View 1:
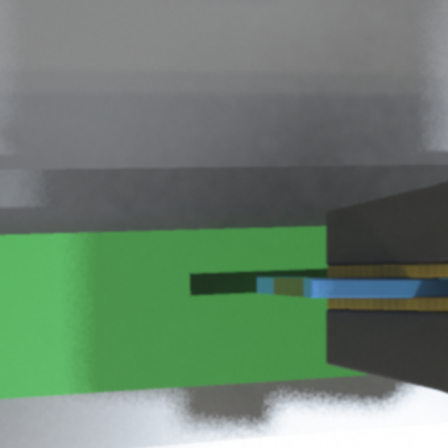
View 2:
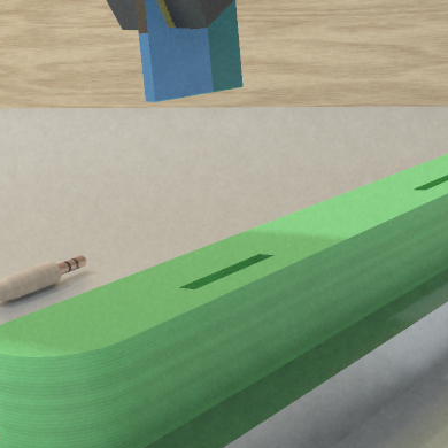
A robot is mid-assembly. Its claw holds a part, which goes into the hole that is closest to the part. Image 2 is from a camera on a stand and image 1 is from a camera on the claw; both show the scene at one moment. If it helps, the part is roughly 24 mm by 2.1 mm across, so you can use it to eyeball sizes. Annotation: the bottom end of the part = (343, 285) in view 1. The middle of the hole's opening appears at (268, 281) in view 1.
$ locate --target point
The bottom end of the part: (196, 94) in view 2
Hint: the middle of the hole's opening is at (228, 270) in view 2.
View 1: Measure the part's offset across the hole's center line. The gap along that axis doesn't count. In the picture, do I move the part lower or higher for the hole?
Move it higher in the picture.
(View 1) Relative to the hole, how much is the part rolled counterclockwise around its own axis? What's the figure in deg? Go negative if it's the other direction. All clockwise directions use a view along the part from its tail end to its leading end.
-2
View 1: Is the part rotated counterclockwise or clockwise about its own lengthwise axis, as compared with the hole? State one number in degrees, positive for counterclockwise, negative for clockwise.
-2
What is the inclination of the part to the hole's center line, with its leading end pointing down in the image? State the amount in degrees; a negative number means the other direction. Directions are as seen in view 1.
-1
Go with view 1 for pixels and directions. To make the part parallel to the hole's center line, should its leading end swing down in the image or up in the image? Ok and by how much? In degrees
down, 1°
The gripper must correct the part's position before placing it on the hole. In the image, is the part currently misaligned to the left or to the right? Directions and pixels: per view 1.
To the right
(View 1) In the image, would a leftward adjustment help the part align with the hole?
Yes
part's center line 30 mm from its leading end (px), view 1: (410, 287)
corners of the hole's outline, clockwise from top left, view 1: (189, 273), (343, 267), (344, 289), (190, 295)
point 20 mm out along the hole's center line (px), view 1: (295, 280)
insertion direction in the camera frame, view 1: [-0.29, 0.00, 0.96]
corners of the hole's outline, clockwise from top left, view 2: (178, 287), (259, 253), (274, 255), (194, 289)
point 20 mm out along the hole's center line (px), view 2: (219, 163)
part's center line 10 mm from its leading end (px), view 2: (191, 36)
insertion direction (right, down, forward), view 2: [0.05, 0.96, 0.26]
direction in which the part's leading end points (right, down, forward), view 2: [0.06, 0.97, 0.25]
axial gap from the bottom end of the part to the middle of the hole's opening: 32.7 mm
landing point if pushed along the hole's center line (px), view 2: (212, 275)
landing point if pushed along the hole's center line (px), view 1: (291, 285)
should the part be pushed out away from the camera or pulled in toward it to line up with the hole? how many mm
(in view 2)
pushed out away from the camera, 2.6 mm
